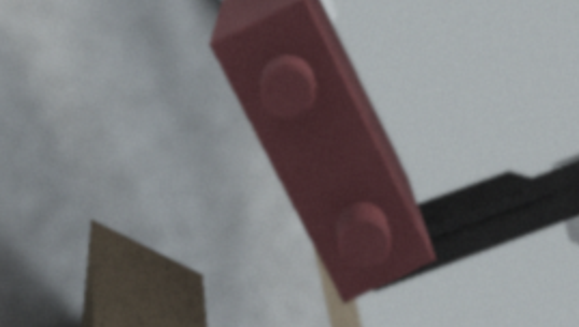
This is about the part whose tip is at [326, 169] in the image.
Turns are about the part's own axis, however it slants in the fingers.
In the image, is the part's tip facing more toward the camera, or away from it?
toward

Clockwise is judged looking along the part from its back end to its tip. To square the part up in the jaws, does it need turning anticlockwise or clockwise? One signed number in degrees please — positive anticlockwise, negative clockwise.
10.0

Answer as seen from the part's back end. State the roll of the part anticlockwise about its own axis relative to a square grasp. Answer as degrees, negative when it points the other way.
-10.0

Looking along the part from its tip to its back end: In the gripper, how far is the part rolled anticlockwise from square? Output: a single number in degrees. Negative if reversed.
10.0

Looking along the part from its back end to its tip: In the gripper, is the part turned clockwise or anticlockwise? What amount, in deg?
clockwise, 10.0 degrees
